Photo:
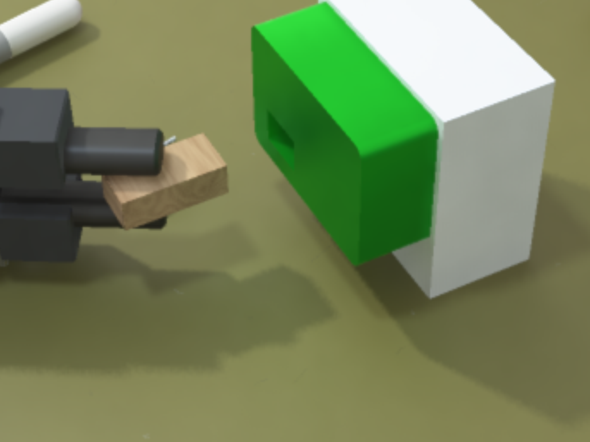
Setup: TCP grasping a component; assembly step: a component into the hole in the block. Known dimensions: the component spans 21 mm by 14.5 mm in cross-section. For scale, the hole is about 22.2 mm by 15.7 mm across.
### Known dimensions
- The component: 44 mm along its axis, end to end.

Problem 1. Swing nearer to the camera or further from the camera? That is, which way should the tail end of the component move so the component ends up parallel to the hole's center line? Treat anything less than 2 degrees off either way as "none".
none
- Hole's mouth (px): (280, 140)
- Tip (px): (215, 162)
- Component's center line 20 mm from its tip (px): (169, 179)
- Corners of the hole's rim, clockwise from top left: (267, 108), (293, 142), (294, 171), (268, 138)
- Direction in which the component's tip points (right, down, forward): [0.91, -0.34, 0.23]
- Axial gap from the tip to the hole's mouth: 28 mm
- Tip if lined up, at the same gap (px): (216, 163)
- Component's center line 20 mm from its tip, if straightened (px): (169, 179)
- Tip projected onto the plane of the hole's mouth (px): (280, 139)
